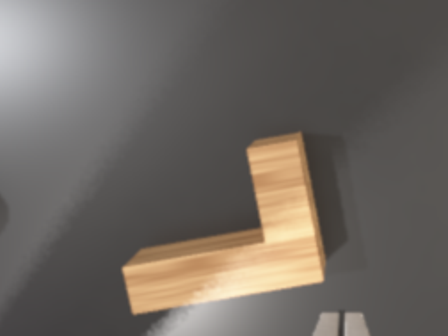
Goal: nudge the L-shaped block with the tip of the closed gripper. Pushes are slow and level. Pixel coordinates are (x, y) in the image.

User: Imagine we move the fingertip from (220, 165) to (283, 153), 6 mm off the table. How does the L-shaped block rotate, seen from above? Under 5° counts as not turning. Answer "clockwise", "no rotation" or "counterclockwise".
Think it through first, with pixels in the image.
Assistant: In the image, it goes mostly right.
The center of mass is at (246, 238). Projected to the push's height, it's at (248, 234).
The push's line passes above the center of mass.
Pushing right, above the center of mass, turns it clockwise.
Answer: clockwise
